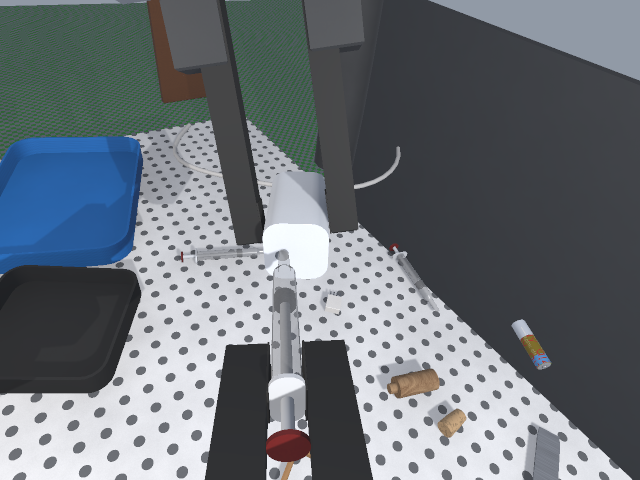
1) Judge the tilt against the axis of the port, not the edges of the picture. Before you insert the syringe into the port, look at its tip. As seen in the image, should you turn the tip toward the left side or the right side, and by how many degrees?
The right side, 4 degrees
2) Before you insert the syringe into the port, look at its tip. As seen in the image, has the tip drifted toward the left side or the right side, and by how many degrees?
The left side, 4 degrees
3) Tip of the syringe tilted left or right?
Left
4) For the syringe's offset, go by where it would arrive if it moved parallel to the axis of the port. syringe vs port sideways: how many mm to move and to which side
0.8 mm, left
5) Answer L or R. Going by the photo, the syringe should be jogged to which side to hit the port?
L
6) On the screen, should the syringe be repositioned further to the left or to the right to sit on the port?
It should be repositioned further to the left.
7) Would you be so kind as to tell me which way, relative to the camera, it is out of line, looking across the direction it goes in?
Toward the camera
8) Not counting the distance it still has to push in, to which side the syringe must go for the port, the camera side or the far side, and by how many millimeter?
To the far side, 2.3 mm.
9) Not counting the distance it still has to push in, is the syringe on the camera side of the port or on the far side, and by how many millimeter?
On the camera side, 2.3 mm.
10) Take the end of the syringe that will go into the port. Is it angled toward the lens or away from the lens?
Away from the lens
